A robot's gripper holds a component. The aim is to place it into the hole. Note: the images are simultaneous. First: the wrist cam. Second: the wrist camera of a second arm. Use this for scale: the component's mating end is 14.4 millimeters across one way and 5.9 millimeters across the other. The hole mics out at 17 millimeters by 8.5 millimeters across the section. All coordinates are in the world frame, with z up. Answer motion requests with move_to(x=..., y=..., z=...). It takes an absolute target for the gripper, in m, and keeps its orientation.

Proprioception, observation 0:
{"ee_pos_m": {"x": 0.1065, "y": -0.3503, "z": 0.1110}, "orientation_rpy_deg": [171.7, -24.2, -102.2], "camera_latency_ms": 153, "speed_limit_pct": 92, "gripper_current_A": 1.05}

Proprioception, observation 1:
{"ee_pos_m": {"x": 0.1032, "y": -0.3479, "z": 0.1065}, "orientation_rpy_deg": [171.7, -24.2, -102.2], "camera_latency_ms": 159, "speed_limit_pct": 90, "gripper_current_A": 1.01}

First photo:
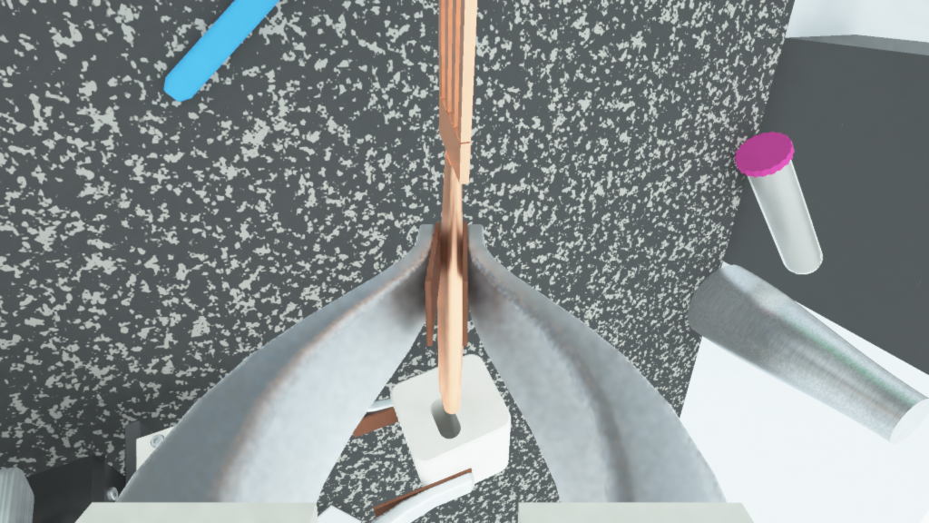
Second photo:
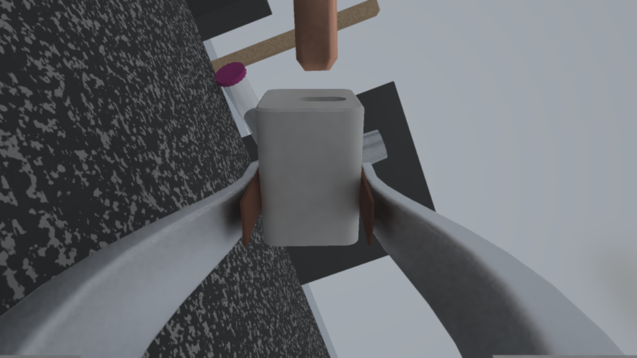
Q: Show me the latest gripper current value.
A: 1.01 A
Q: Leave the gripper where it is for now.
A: move_to(x=0.1032, y=-0.3479, z=0.1065)
